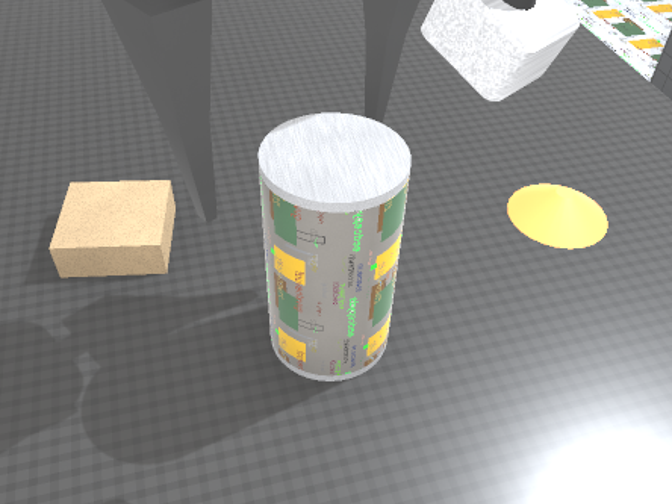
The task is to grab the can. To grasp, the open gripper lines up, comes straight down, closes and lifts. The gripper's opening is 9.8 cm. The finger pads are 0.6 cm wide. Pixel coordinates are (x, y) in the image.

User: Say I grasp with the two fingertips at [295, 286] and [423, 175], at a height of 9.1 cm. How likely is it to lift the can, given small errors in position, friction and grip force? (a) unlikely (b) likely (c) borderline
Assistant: c
